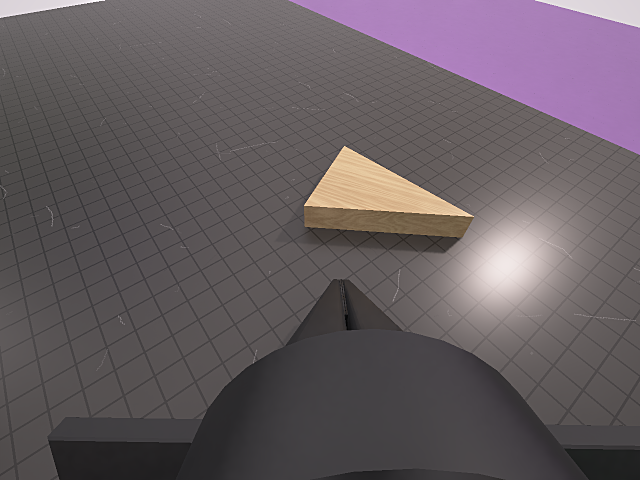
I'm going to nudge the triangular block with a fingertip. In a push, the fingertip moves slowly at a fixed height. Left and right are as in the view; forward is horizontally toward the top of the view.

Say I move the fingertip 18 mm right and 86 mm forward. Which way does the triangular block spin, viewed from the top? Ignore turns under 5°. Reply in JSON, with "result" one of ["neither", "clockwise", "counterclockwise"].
{"result": "clockwise"}

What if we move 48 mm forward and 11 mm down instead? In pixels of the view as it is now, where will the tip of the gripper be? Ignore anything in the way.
(336, 233)

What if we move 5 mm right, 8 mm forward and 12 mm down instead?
(348, 290)
